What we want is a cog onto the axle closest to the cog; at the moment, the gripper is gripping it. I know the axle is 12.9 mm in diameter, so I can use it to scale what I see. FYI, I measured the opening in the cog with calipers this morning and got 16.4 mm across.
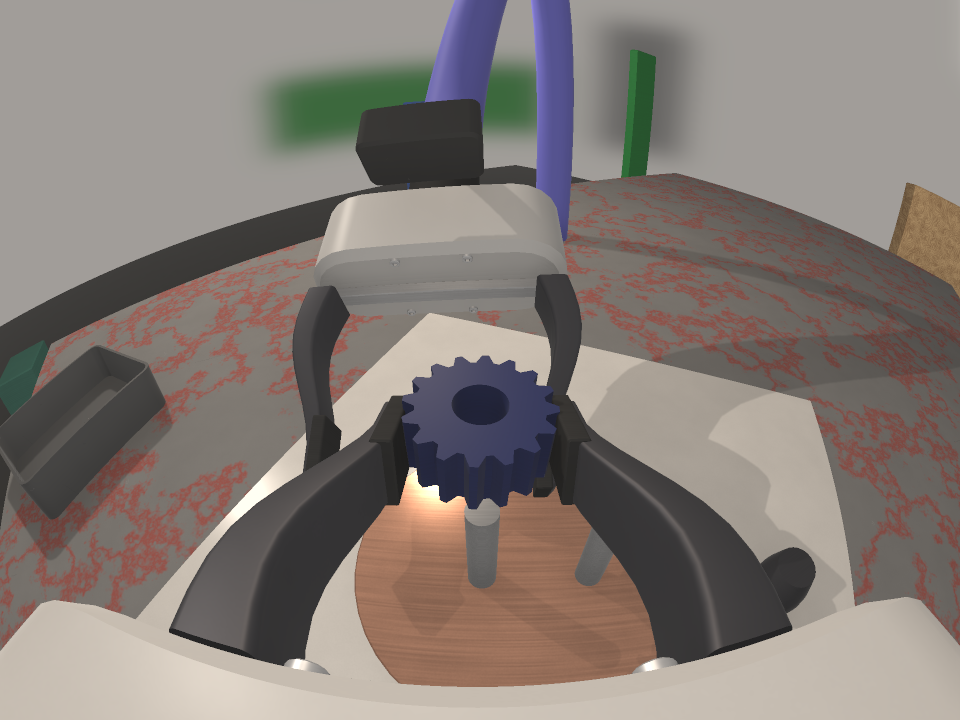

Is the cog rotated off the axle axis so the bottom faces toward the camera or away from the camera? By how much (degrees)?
away, 3°
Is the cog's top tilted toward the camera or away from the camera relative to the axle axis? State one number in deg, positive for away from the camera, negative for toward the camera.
-3
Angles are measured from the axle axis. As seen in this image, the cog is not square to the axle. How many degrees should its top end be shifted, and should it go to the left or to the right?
2 degrees, to the left
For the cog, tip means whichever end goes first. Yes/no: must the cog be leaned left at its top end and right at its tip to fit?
yes
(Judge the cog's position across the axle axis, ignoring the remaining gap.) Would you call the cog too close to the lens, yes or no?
No
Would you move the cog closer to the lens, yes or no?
Yes
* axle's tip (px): [482, 511]
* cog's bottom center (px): [478, 449]
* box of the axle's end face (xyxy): [464, 497, 500, 526]
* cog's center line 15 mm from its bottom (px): [480, 416]
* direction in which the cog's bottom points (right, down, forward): [-0.03, 0.79, 0.62]
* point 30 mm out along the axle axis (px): [482, 456]
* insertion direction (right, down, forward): [0.00, 0.82, 0.58]
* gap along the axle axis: 28.9 mm
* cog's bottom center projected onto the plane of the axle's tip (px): [479, 502]
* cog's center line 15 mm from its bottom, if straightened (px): [478, 414]
